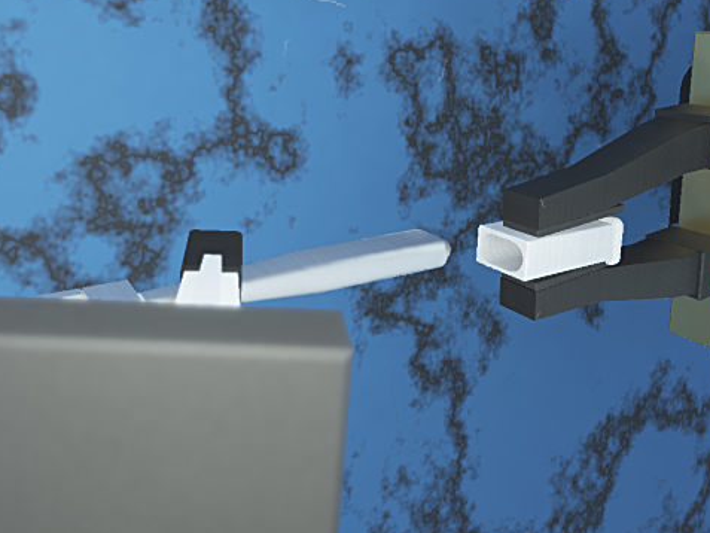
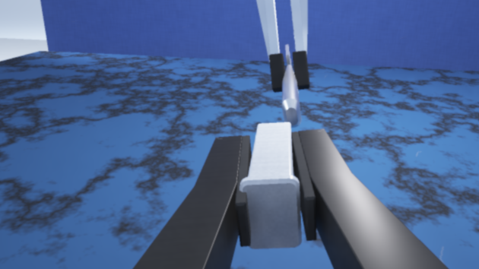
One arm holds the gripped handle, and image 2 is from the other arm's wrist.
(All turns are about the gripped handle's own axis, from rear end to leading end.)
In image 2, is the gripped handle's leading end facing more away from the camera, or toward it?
toward
